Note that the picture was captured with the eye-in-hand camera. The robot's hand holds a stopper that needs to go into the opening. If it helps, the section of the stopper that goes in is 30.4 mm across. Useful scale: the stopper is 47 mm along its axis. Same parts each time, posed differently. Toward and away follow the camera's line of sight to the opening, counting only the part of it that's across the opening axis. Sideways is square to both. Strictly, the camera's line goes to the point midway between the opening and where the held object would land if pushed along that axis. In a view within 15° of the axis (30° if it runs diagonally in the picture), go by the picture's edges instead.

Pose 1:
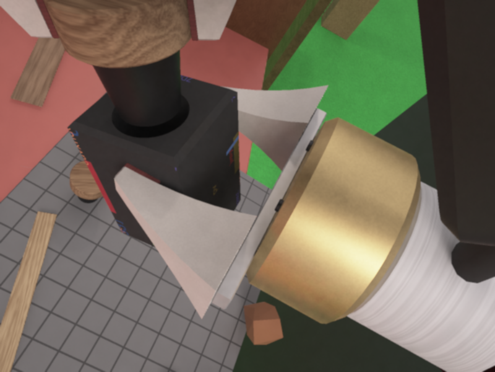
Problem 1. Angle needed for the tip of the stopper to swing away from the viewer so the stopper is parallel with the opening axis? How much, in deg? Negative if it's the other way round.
0.0
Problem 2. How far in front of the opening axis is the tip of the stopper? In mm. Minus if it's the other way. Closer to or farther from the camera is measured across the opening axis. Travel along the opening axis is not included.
0.0
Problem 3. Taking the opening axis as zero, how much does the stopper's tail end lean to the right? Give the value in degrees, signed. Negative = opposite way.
0.0
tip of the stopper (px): (150, 105)
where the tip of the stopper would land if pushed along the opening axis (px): (151, 111)
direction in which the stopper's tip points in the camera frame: [0.00, 0.62, 0.78]

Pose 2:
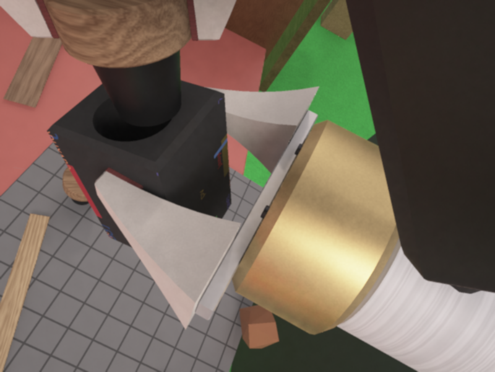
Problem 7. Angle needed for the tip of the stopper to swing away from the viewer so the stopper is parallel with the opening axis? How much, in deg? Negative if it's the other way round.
0.0
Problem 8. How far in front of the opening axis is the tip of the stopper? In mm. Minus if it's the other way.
-2.6
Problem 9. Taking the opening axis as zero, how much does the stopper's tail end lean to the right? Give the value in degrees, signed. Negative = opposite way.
0.0
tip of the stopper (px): (150, 105)
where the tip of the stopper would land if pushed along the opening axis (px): (150, 106)
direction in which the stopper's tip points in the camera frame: [0.00, 0.62, 0.78]

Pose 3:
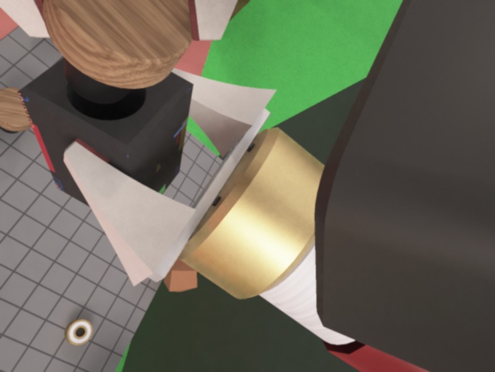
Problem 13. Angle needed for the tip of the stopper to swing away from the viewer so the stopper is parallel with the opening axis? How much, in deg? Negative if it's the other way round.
-16.5
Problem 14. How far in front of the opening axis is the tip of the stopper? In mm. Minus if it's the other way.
-1.8
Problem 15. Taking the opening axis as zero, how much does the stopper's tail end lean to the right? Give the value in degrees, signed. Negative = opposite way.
14.4
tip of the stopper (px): (98, 75)
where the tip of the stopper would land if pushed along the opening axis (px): (100, 87)
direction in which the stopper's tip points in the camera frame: [-0.54, 0.24, 0.81]

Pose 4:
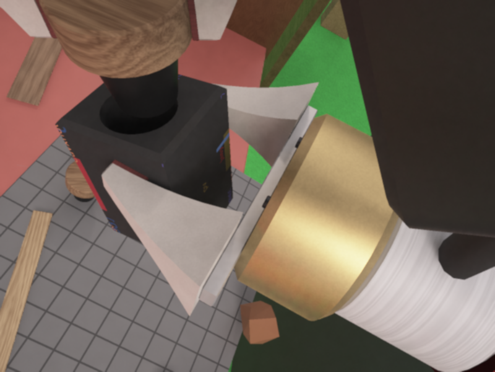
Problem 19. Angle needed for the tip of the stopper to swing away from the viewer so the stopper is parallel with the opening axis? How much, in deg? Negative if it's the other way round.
-12.4
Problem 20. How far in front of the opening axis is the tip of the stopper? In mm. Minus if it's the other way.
-4.5
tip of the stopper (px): (147, 93)
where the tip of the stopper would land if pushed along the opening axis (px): (148, 99)
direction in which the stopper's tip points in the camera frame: [-0.05, 0.45, 0.89]

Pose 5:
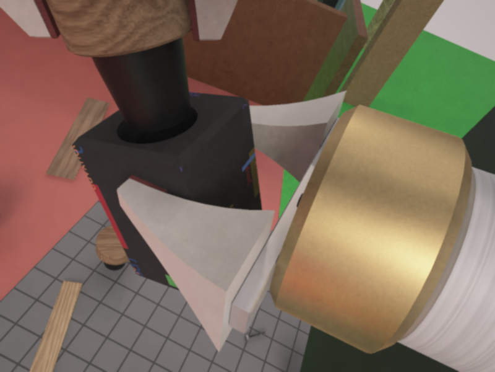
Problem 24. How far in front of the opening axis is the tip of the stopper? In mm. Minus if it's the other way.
-2.3
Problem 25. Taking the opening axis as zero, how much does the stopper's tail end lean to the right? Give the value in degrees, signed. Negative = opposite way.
-0.6
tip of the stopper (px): (159, 115)
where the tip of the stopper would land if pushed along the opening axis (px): (160, 118)
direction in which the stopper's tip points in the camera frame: [0.13, 0.77, 0.62]

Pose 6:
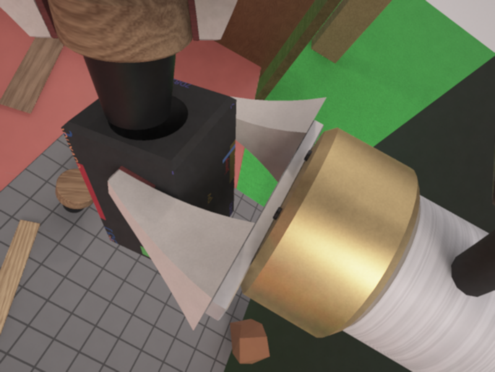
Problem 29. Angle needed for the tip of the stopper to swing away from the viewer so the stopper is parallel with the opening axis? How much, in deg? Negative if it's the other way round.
2.3
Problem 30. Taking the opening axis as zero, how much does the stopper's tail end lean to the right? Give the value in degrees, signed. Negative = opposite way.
4.4
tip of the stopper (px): (138, 110)
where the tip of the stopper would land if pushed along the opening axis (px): (139, 114)
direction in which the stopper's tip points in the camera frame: [-0.11, 0.70, 0.70]

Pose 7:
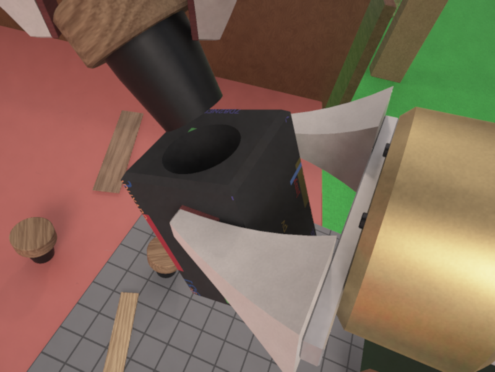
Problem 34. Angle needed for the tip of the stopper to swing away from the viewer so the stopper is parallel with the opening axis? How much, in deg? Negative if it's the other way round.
15.4
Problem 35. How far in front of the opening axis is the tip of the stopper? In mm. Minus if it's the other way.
-5.4
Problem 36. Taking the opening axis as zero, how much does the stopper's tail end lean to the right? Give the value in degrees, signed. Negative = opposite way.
-10.8
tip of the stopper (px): (193, 112)
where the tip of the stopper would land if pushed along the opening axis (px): (204, 138)
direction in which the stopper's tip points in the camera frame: [0.49, 0.77, 0.40]

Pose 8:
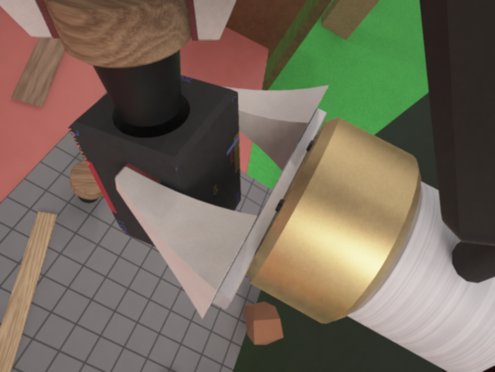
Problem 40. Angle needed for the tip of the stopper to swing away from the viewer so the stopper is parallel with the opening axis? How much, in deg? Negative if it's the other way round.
0.0
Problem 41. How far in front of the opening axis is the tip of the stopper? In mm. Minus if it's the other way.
0.0
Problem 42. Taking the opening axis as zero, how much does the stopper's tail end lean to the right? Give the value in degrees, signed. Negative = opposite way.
0.0
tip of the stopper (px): (150, 105)
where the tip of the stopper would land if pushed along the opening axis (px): (151, 111)
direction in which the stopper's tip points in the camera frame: [0.00, 0.62, 0.78]
